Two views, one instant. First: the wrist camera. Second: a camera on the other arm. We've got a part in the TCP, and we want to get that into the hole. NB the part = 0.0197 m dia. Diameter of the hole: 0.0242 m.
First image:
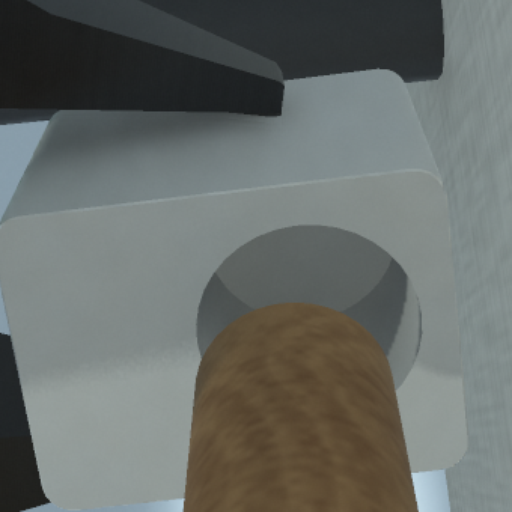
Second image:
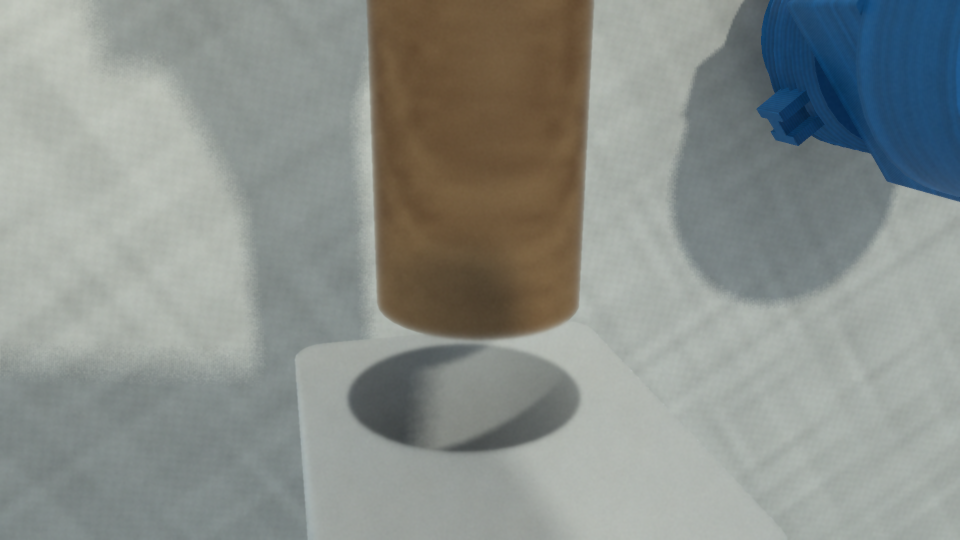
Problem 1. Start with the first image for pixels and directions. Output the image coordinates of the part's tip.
(294, 392)

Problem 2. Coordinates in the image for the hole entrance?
(309, 329)

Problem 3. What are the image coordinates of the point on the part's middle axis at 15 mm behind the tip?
(298, 480)

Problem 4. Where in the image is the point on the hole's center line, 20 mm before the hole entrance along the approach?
(317, 430)

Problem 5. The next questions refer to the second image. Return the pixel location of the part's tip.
(478, 298)

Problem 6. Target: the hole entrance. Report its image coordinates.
(464, 391)

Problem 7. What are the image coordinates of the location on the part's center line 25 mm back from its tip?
(480, 35)

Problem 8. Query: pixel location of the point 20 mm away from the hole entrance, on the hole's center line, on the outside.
(464, 206)

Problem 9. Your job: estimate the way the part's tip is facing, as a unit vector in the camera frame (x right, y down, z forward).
[-0.01, 0.94, 0.33]

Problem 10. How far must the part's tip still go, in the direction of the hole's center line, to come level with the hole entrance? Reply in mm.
11.1 mm

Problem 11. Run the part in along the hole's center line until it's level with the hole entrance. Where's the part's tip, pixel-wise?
(477, 399)

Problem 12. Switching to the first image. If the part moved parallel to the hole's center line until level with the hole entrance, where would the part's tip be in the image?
(291, 339)

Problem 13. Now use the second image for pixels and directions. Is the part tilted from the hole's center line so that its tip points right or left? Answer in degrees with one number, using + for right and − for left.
0

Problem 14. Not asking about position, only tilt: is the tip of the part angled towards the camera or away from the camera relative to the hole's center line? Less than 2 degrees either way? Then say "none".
none

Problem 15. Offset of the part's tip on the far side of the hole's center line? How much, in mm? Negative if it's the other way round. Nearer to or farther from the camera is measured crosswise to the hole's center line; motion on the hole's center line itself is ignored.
-1.8

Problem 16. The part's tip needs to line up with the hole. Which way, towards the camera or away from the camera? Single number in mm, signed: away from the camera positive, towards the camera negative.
1.8
